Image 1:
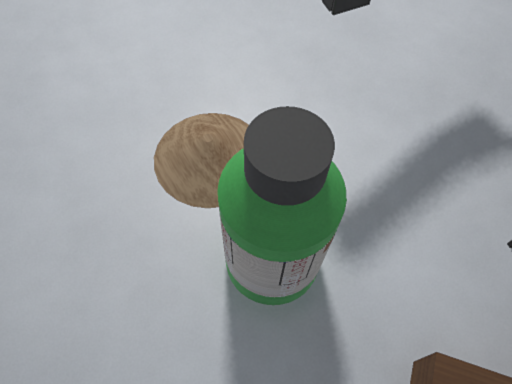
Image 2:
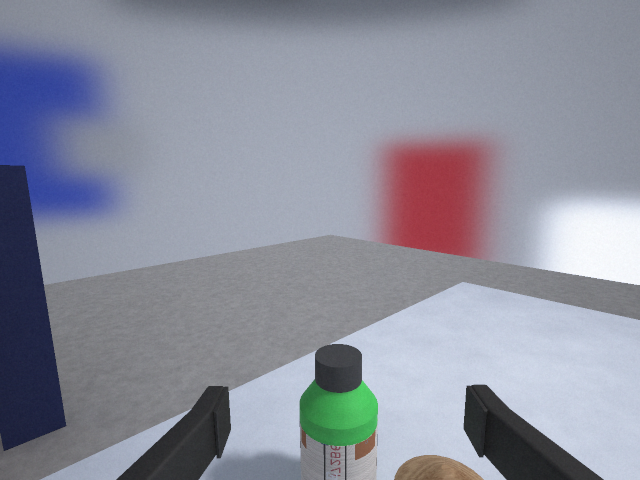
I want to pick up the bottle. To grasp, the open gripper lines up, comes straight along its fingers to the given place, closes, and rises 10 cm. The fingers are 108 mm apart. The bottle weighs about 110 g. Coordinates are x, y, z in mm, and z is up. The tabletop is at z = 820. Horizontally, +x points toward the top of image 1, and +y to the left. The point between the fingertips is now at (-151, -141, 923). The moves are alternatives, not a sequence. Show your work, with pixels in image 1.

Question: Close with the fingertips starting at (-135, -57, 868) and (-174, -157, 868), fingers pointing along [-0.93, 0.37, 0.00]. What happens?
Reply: Open fingertips: (186, 143) and (421, 224)
Their height above the table: 48 mm
Way in: clear.
The fingers overlap it by 4 mm from their tips.
They only catch its edge, so the first finger pushes it aside.
Answer: A finger catches its edge, and pushes it aside.

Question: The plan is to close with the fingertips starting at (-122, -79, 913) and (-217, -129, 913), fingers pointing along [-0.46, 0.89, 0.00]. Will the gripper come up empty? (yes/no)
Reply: Open fingertips: (232, 47) and (404, 298)
Their height above the table: 93 mm
Way in: clear.
The fingers overlap it by 10 mm from their tips.
They meet a corner or a slope.
That's too steep for friction to hold.
Answer: yes

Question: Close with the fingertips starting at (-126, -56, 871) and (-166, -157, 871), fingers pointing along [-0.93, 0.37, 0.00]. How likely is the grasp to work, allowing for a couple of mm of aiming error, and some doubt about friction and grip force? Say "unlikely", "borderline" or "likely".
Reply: Open fingertips: (186, 123) and (419, 202)
Their height above the table: 51 mm
Way in: clear.
Between the pads: nothing. They close 4 mm short of it.
Answer: unlikely

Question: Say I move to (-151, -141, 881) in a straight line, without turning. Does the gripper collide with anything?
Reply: Path of the gripper's tip: (416, 91) to (382, 160)
Height above the table: 103 mm to 61 mm
Nothing is in the way.
Answer: No
